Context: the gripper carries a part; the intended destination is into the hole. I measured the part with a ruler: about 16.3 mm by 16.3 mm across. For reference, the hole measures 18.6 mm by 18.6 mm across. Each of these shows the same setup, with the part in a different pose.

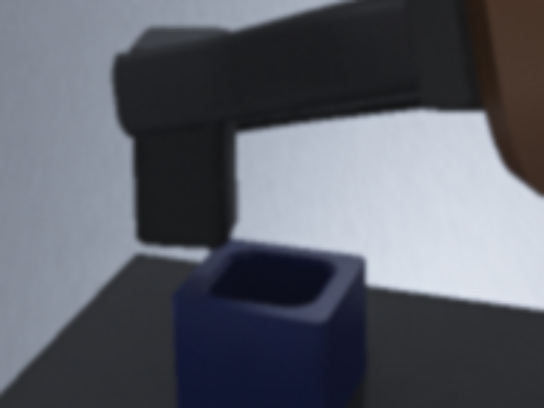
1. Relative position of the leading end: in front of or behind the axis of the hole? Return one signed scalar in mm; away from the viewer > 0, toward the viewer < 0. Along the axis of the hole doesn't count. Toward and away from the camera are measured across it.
+4.1
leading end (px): [187, 232]
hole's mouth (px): [270, 277]
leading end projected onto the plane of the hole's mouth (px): [189, 269]
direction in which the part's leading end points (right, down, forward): [0.05, 0.97, 0.24]

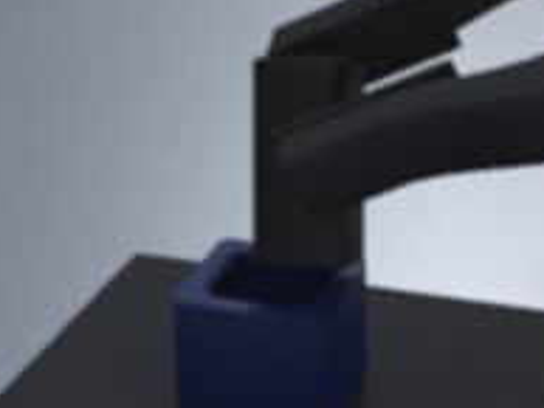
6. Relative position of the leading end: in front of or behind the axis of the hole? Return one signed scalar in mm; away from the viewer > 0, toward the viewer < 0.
-1.9
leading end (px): [309, 263]
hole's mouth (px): [270, 277]
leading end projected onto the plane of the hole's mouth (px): [309, 282]
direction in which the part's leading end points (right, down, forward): [0.00, 1.00, -0.02]

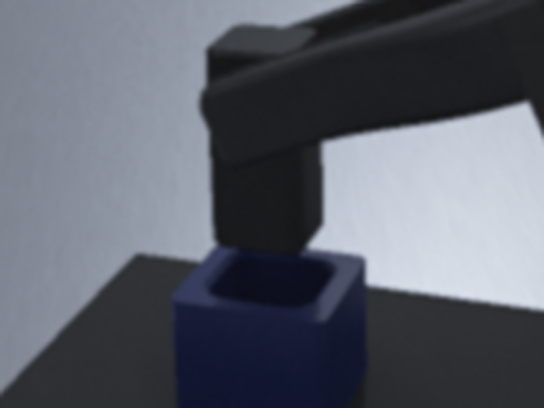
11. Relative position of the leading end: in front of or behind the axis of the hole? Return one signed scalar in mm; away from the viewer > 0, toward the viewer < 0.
0.0
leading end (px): [269, 234]
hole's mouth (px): [270, 277]
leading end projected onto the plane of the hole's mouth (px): [270, 277]
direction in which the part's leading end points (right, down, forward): [0.07, 0.96, 0.27]

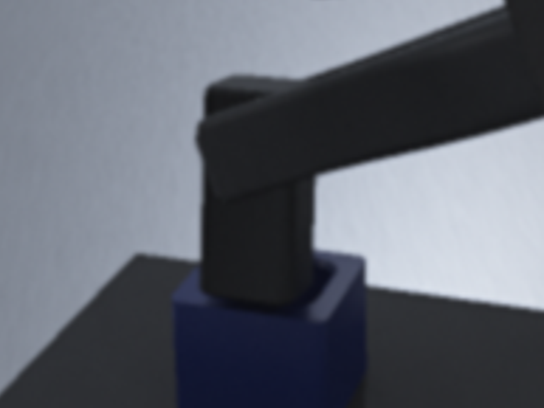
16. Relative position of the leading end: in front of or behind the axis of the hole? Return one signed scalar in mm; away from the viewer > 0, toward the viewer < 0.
-7.8
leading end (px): [256, 290]
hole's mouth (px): [270, 277]
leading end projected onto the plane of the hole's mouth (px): [256, 298]
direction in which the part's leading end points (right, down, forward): [-0.01, 0.99, 0.12]

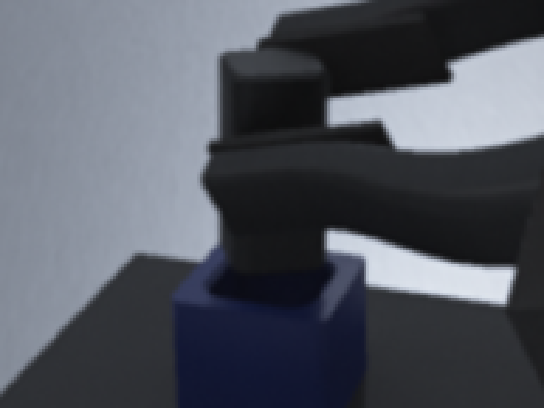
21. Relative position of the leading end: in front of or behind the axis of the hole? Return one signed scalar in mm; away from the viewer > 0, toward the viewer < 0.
+1.0
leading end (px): [271, 256]
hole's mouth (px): [270, 277]
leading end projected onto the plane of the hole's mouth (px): [272, 275]
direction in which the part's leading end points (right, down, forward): [0.03, 0.96, 0.26]

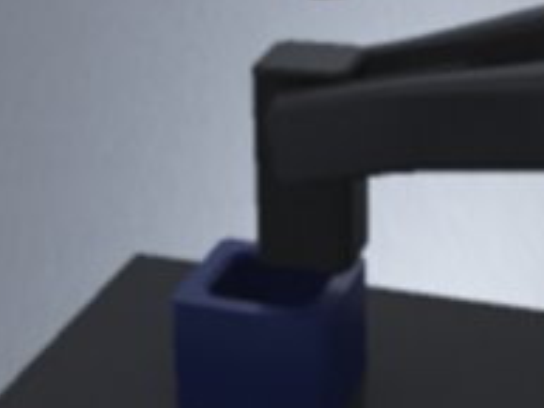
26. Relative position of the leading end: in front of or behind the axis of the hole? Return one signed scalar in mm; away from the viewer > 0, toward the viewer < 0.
-3.1
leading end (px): [313, 253]
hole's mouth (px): [270, 277]
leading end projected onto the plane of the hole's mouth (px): [314, 285]
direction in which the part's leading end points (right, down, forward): [0.07, 0.96, 0.27]

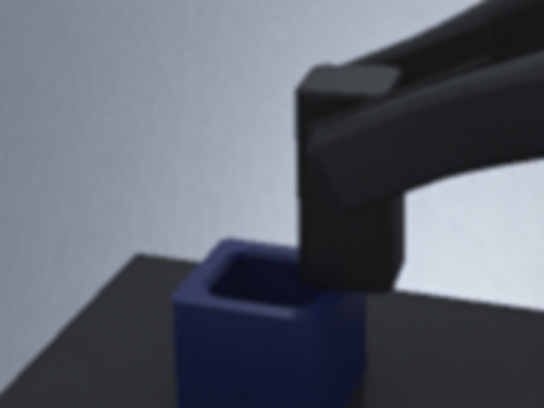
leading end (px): [352, 273]
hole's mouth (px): [270, 277]
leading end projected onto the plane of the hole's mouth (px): [352, 274]
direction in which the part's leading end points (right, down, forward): [0.06, 0.96, 0.26]

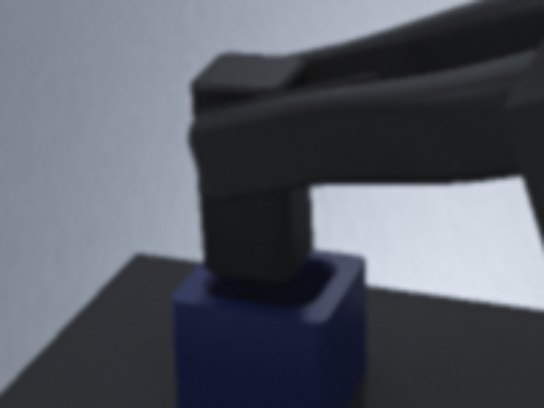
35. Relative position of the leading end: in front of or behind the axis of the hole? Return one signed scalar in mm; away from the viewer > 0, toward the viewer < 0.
+0.6
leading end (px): [259, 259]
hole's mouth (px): [270, 277]
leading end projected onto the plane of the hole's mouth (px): [259, 276]
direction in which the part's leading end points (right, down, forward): [0.10, 0.95, 0.31]
